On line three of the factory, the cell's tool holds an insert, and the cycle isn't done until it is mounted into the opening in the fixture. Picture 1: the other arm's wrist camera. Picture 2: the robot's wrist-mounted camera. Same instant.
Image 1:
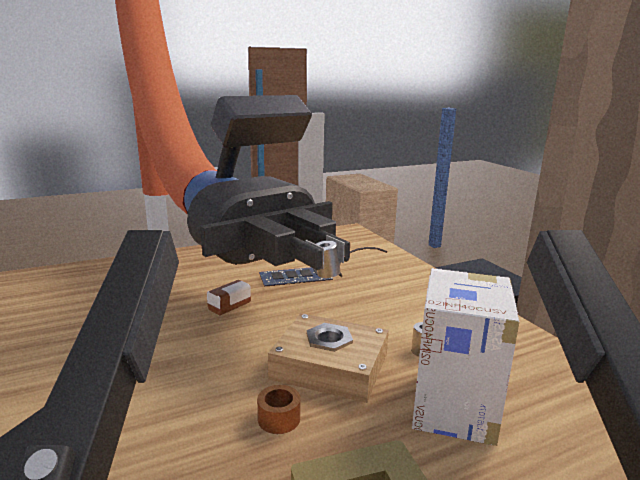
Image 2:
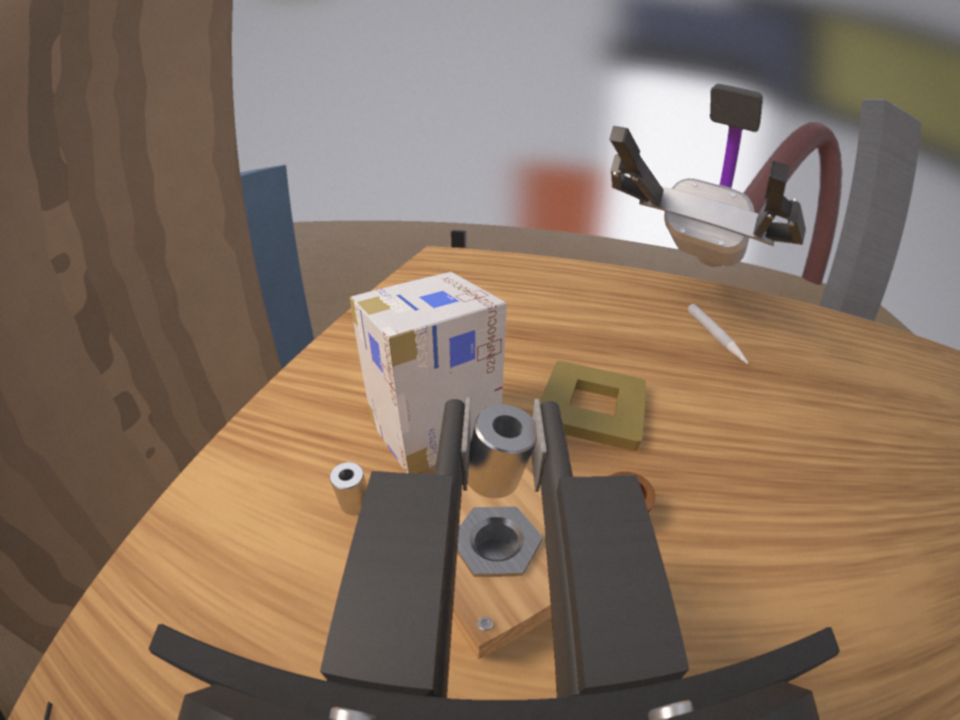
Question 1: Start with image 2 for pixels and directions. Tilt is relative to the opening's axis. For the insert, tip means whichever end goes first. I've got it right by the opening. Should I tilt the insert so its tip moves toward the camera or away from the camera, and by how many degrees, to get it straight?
Tip toward the camera, 5°

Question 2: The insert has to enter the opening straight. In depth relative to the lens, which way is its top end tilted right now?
Toward the lens

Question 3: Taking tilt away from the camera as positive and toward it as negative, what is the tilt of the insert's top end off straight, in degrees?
-5°

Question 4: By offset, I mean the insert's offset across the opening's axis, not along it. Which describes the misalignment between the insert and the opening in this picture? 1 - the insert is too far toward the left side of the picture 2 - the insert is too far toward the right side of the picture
1

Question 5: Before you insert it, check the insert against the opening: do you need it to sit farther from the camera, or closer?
Farther

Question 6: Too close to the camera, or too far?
Too close.

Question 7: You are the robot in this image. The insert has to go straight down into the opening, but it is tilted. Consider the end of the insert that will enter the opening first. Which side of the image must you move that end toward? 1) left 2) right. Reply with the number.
2

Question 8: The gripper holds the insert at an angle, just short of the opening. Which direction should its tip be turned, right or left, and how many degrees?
Right, 9 degrees
